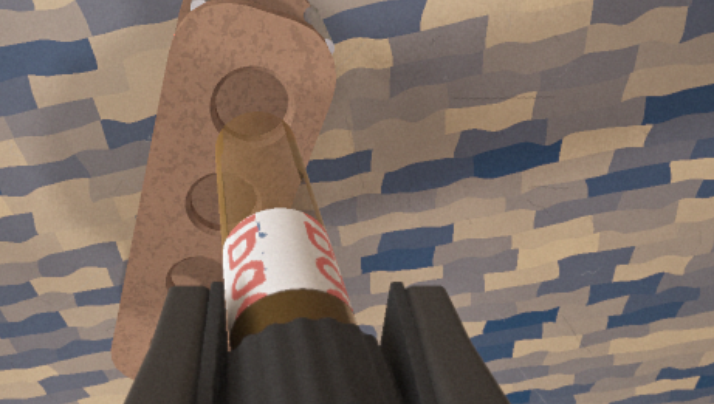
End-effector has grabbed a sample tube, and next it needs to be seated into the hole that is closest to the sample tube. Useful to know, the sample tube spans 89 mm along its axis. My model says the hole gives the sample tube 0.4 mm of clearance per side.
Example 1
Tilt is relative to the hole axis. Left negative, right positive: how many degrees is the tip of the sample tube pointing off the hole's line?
-3°
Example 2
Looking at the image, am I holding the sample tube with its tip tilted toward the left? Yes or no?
Yes
